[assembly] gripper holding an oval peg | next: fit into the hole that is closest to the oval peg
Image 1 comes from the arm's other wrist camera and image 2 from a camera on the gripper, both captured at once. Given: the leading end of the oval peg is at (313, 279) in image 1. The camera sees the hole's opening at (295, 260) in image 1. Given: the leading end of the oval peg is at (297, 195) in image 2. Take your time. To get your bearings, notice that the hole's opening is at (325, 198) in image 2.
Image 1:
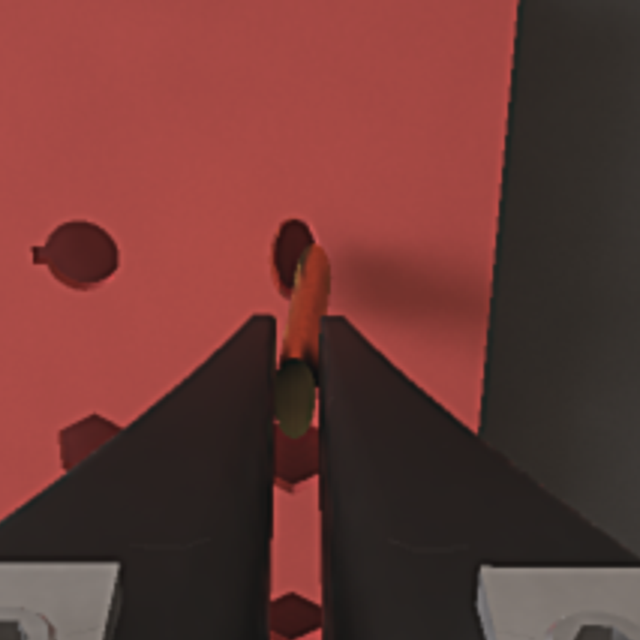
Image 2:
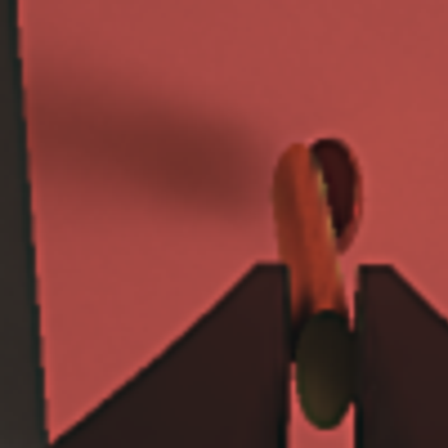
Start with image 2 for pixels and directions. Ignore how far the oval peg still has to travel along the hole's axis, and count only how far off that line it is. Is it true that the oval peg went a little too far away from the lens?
No
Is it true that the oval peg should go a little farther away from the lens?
Yes
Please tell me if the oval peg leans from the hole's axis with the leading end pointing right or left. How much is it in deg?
Left, 3°
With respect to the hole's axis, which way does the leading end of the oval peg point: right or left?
Left
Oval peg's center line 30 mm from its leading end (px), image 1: (295, 394)
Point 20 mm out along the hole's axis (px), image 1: (289, 328)
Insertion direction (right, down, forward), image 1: [0.03, -0.46, 0.88]
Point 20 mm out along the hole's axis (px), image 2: (333, 301)
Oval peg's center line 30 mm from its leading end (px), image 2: (325, 364)
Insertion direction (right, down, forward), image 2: [-0.02, -0.46, 0.89]
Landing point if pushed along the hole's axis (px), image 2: (297, 183)
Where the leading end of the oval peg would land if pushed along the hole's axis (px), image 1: (314, 270)
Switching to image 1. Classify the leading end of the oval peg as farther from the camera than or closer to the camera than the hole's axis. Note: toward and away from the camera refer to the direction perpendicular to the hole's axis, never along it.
Farther
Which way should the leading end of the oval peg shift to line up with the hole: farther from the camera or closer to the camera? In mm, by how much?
Closer, 1 mm
